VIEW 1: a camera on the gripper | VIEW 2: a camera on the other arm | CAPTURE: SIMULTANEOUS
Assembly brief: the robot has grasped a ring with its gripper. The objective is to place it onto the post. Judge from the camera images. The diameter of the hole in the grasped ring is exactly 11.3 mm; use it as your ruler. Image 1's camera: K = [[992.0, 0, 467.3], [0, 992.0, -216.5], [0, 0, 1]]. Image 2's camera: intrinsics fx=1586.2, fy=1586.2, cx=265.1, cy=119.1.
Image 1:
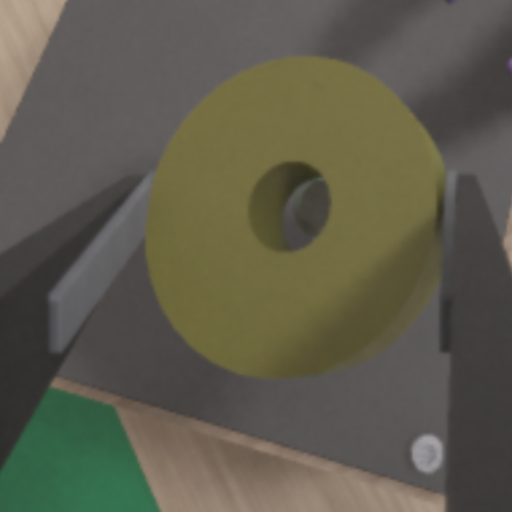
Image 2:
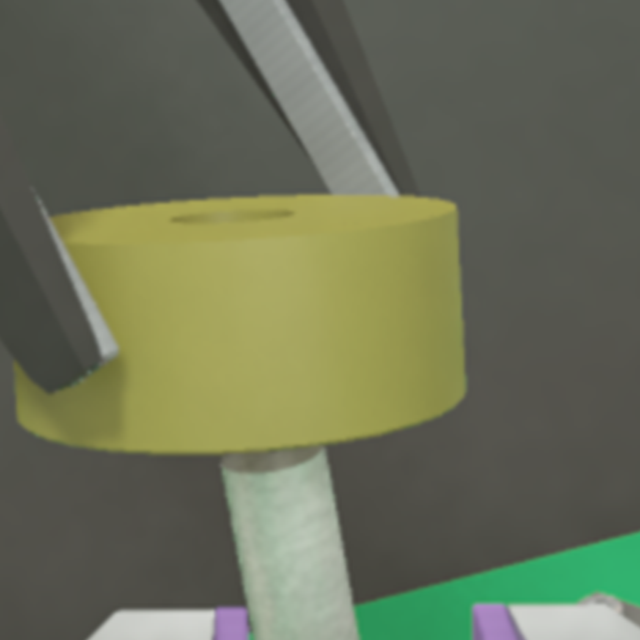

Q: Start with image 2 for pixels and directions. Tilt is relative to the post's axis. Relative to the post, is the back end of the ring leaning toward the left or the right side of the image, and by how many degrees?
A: Toward the right side, 7 degrees

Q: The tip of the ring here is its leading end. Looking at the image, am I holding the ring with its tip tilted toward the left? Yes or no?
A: Yes

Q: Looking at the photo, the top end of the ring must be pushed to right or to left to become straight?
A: left

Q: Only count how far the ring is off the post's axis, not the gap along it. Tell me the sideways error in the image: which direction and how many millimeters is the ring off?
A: Left, 1.8 mm

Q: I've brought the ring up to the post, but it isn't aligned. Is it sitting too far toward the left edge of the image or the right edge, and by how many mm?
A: The left edge, 1.8 mm

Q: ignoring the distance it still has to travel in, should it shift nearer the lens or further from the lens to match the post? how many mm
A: nearer the lens, 1.6 mm

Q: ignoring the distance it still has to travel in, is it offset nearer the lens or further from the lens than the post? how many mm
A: further from the lens, 1.6 mm

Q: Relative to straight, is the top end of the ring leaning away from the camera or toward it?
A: It leans 7 degrees away from the camera.
